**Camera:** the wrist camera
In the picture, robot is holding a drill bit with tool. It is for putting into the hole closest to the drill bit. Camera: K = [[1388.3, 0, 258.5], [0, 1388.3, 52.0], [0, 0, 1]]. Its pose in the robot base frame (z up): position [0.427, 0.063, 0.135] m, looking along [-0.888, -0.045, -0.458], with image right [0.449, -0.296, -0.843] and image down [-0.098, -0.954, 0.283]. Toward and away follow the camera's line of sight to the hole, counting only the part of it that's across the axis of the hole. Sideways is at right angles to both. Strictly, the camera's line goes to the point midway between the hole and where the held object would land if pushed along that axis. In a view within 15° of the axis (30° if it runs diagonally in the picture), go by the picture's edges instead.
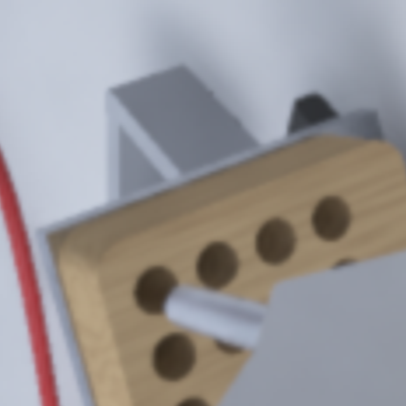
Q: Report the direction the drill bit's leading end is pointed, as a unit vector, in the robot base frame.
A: [-1.00, 0.09, 0.04]

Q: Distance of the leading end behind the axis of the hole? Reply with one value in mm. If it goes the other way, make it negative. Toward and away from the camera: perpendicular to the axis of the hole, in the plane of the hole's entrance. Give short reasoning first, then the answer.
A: Leading end at (184, 305), hole at (156, 290)
Gap along the axis ≈ 13.7 mm
Pushed straight in, it lands at (146, 289)
Its miss has a component of 9.4 px toward the viewer
Scale that way ≈ 5.65 px/mm
Offset = 9.4 / 5.65 = 1.7 mm
Answer: -1.7

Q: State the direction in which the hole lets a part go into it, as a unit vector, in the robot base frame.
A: [-0.99, 0.12, 0.00]

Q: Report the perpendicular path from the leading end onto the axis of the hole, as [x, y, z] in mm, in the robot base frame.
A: [-0.1, -0.7, -1.6]

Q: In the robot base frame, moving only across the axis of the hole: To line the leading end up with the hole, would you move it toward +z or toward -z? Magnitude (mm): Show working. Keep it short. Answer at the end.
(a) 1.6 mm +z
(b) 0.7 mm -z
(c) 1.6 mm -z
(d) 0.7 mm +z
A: Move toward the bottom of the picture ≈ -0.5 mm, along [-0.09, -0.75, 0.65]
Move away from the viewer ≈ 1.7 mm, along [-0.08, -0.65, -0.76]
z: -0.5 × 0.65 + 1.7 × -0.76 = -1.6 mm
Answer: c

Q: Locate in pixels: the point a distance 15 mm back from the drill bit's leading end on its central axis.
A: (233, 319)

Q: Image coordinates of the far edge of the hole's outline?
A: (177, 299)

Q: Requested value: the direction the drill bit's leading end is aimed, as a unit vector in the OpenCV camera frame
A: [-0.50, 0.02, 0.86]
